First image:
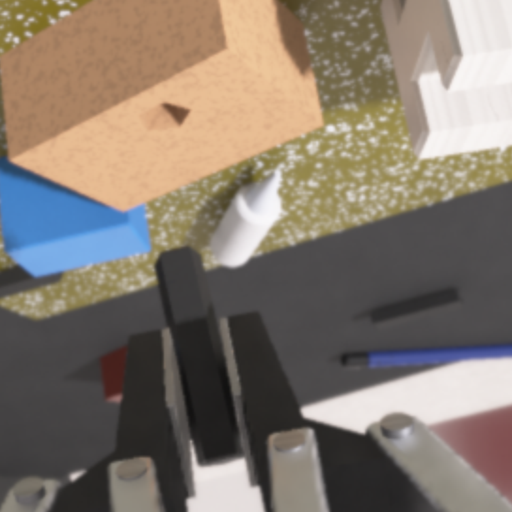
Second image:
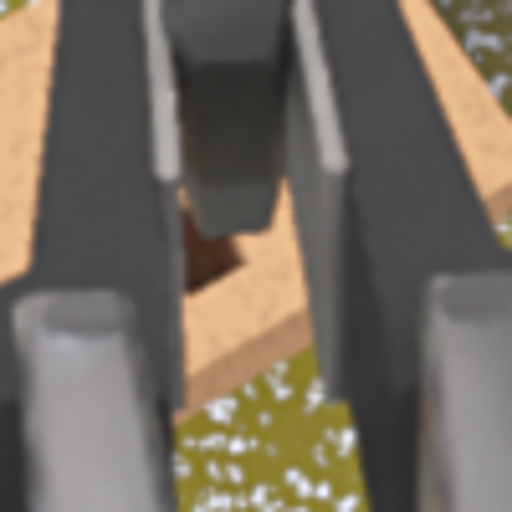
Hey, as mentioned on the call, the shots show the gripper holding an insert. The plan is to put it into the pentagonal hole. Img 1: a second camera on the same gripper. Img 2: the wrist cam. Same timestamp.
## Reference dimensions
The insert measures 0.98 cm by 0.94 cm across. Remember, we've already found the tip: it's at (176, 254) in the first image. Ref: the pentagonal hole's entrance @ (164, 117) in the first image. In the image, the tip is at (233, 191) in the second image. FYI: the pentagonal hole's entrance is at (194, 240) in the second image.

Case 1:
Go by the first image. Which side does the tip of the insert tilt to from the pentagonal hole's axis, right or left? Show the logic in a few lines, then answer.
Tip at (176, 254)
30 mm back along its center line: (208, 398)
If it were straight, that would be at (197, 399)
The difference has a component of 11.3 px right
At about 5.22 px/mm, that's 11.3 / 5.22 = 2.2 mm
Its rear end leans asin(2.2 / 30) = 4° that way, so its tip points left
Answer: left

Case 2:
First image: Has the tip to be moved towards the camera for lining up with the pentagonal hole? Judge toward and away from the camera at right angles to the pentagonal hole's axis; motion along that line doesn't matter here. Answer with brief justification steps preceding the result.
The first image: tip at (176, 254), pentagonal hole at (164, 117)
The second image: tip at (233, 191), pentagonal hole at (194, 240)
Let g be the gap along the axis, d the offset away from the first image's camera, and s the offset to the right in the first image
s ≈ -1.7 mm
In the first image it looks 26.7 mm out along the axis: 0.87 g + 0.5 d = 26.7
In the second image it looks 4.9 mm out along the axis: 0.26 g + 0.95 d - 0.19 s = 4.9
Solving: g = 33.1 mm, d = -4.2 mm
Answer: no

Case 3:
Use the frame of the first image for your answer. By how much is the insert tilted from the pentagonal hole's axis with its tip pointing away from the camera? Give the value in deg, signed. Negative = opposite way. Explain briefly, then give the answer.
If it were straight, the insert would be seen about 69° from end-on
It's seen about 70° from end-on
Its rear end leans 70 - 69 = 1° away from the camera, so its tip points towards the camera
Answer: -1

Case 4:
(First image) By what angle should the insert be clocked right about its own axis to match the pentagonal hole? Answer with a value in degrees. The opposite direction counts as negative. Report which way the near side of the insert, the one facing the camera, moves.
-29

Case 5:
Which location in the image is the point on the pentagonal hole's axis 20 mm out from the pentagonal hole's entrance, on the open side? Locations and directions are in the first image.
(176, 202)

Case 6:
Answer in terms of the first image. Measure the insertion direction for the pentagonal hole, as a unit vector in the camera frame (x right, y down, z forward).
[-0.13, -0.95, 0.27]

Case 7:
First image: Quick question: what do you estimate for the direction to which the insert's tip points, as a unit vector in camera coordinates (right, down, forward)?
[-0.20, -0.95, 0.26]

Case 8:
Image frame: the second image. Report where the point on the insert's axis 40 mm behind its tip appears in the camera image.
(228, 26)

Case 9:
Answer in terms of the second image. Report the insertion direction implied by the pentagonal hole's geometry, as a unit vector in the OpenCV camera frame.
[-0.01, 0.34, 0.94]

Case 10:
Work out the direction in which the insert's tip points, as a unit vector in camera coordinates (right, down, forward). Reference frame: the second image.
[0.06, 0.35, 0.93]

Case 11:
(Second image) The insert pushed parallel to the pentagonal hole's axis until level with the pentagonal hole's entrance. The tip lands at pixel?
(212, 282)

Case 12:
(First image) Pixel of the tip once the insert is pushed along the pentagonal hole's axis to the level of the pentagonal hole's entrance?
(154, 107)

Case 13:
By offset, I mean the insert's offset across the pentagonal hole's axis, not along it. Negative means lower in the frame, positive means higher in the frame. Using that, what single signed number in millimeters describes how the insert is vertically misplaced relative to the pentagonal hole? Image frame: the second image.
-4.4 mm

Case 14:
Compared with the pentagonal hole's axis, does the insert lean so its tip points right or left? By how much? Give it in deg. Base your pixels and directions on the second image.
right, 4°

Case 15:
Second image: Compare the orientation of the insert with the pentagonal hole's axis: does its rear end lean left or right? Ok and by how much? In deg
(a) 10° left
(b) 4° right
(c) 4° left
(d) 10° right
c
